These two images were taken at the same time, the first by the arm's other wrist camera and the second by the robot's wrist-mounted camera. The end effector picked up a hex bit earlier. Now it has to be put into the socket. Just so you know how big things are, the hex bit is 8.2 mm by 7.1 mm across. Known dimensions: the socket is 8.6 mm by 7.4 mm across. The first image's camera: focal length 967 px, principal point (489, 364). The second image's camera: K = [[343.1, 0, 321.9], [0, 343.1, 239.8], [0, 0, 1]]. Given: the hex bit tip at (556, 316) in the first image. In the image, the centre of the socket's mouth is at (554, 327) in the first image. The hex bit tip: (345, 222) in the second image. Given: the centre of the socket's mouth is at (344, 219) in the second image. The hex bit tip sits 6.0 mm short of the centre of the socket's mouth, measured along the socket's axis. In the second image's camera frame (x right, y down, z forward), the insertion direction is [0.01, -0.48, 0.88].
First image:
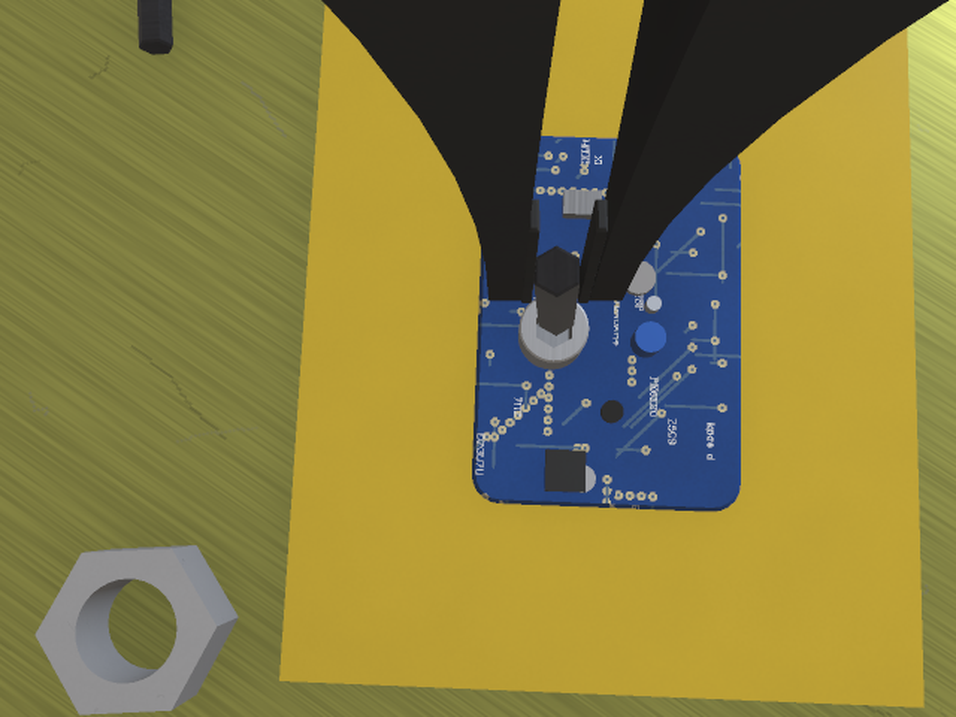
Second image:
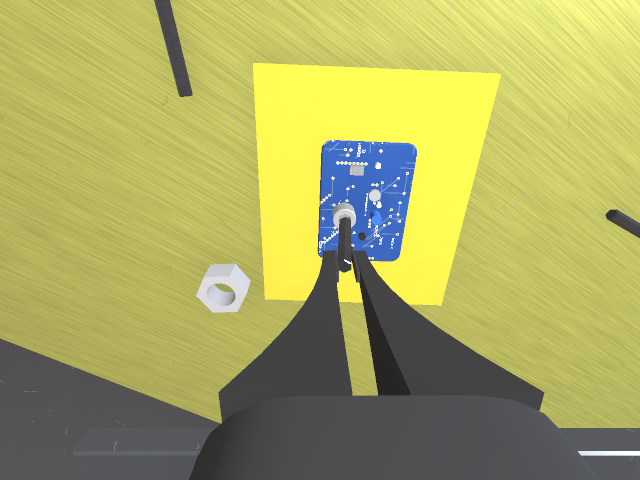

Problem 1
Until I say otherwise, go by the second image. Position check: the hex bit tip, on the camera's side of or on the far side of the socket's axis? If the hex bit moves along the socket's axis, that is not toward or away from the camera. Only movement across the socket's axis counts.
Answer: Camera's side
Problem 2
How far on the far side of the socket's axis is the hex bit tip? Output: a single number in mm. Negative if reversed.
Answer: -1
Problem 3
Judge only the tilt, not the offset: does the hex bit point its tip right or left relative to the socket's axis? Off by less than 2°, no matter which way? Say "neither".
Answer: Right
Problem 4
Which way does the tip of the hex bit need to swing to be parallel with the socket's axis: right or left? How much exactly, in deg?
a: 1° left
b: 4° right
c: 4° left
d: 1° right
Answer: c
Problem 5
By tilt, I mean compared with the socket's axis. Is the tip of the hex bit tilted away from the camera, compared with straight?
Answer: No
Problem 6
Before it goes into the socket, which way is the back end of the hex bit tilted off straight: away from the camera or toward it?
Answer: The back end is tilted 2° away from the camera.
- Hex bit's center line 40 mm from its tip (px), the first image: (556, 279)
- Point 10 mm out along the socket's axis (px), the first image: (557, 318)
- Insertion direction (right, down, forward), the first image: [0.01, 0.14, 0.99]
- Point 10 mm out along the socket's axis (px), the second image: (345, 227)
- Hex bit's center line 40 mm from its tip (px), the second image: (344, 258)
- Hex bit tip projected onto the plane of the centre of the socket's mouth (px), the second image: (344, 218)
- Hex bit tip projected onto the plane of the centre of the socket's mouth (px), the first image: (554, 321)
